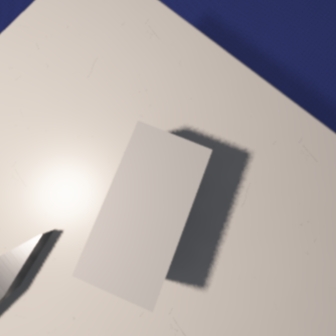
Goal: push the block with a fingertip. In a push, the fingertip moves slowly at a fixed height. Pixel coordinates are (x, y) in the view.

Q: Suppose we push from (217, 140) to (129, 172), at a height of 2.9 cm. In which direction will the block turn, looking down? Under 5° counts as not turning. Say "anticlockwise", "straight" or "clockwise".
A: anticlockwise

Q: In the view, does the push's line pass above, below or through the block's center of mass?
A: Above it

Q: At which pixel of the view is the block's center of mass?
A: (147, 206)

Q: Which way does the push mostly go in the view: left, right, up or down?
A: left
